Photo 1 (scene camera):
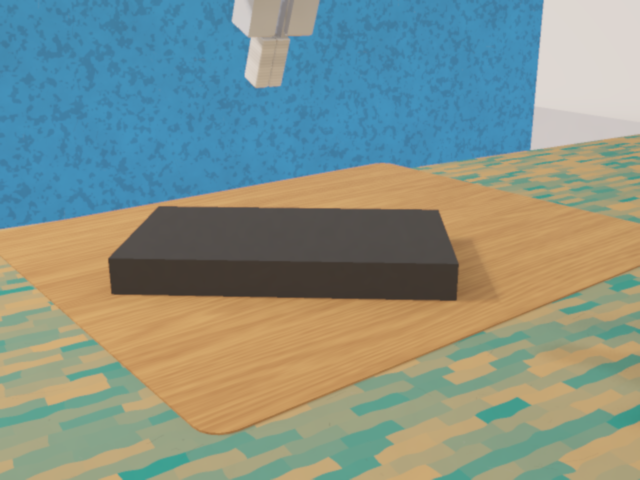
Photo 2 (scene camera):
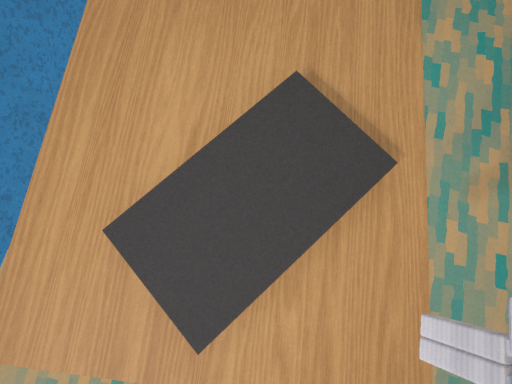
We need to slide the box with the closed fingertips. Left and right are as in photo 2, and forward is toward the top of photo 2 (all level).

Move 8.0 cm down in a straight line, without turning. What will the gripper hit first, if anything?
Nothing
